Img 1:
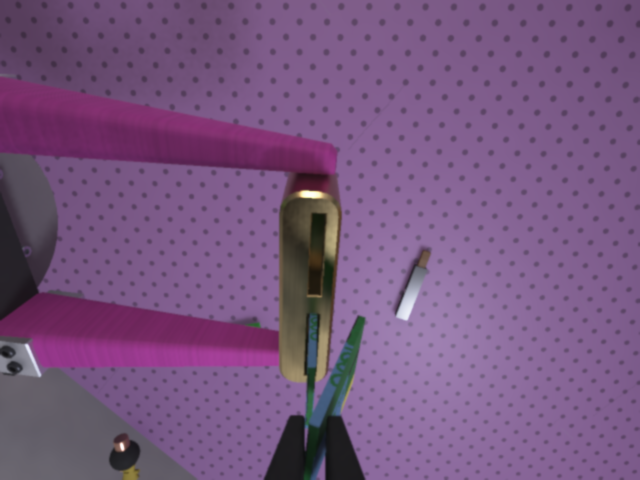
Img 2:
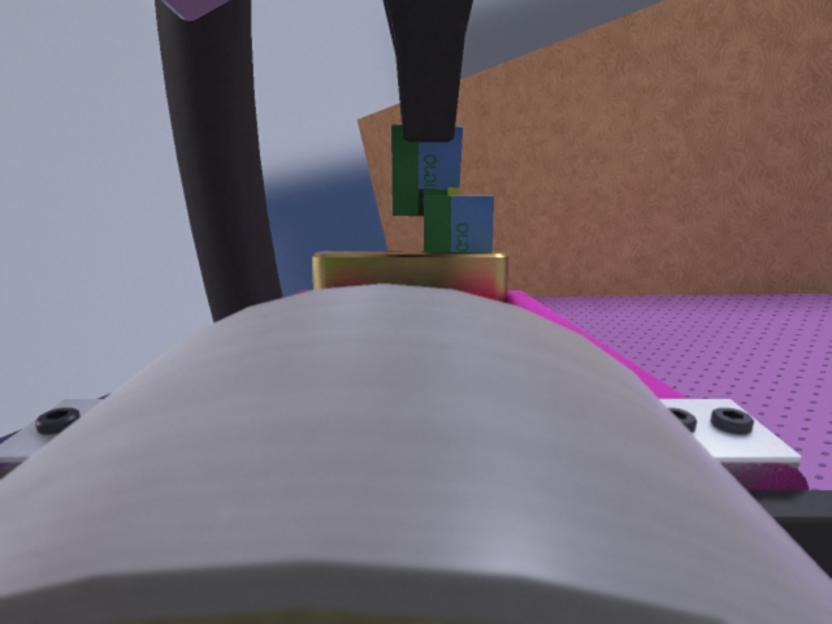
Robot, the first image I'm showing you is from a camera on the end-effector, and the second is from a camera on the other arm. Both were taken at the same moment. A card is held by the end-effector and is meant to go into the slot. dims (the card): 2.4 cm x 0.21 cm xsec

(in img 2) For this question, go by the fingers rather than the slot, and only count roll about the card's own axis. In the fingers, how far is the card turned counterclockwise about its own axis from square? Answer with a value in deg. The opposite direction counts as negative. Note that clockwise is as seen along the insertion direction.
-5
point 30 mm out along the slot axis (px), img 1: (315, 335)

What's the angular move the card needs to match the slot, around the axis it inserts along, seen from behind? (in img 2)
3 degrees counterclockwise

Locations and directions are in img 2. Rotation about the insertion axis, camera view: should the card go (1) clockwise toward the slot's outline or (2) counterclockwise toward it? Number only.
2
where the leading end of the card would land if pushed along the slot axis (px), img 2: (425, 249)
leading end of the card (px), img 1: (355, 350)

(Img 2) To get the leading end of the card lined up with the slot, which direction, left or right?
left
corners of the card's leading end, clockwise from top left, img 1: (358, 314), (366, 317), (353, 381), (345, 379)
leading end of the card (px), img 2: (425, 215)
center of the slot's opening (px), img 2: (366, 251)

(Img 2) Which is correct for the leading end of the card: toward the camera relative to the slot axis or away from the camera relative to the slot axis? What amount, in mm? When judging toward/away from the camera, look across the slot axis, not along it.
away, 10 mm
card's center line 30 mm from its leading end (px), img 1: (312, 453)
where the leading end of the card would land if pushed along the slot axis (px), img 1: (351, 319)

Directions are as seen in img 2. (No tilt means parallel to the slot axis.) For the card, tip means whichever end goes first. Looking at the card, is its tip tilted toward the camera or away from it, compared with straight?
away
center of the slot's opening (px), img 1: (316, 257)
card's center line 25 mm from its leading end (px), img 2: (426, 147)
